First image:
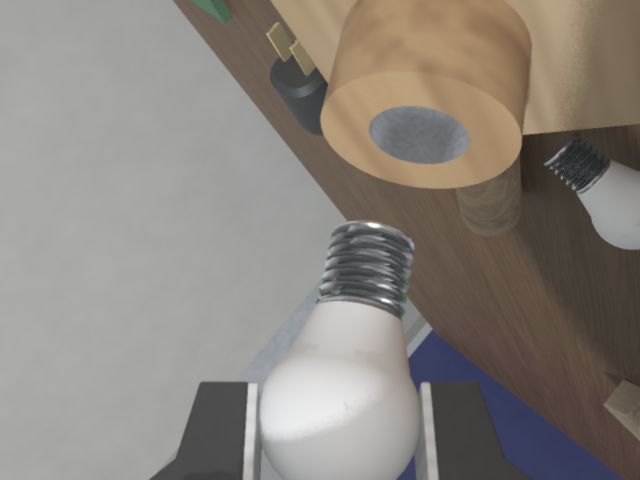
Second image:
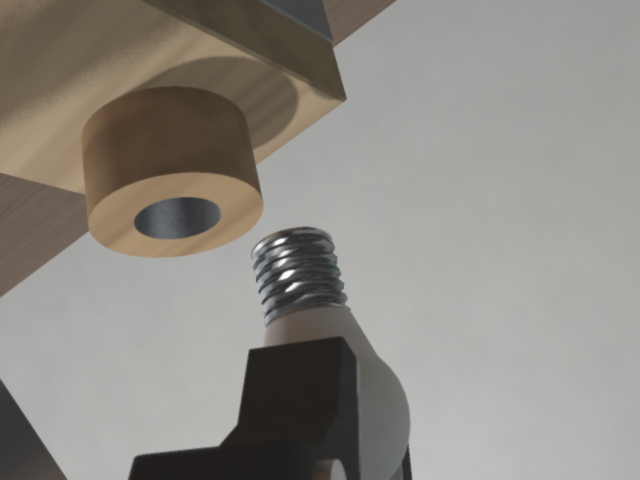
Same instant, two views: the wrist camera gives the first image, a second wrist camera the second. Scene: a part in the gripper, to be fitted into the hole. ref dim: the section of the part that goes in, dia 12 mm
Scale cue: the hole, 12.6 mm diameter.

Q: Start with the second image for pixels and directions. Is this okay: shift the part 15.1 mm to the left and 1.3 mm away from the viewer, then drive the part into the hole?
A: Yes. It's already straight, so go ahead.
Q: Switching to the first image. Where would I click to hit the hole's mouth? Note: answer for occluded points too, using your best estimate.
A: [418, 136]
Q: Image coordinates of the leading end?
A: [373, 238]
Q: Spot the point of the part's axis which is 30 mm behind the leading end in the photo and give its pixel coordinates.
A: [330, 456]
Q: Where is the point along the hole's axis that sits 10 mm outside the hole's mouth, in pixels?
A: [405, 206]
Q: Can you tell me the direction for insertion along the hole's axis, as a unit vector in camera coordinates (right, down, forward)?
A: [0.21, -0.89, 0.41]
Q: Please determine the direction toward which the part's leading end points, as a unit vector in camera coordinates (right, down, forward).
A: [0.21, -0.89, 0.41]
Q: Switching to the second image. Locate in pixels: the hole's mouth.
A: [178, 219]
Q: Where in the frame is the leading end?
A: [291, 245]
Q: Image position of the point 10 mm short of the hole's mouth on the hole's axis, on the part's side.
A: [187, 282]
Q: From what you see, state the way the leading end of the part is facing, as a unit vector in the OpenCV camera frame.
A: [-0.21, -0.88, 0.42]
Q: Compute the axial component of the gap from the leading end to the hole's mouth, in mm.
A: 7.9 mm
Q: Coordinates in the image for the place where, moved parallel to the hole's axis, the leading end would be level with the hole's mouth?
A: [281, 196]
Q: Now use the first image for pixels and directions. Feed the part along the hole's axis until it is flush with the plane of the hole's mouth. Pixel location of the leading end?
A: [383, 189]
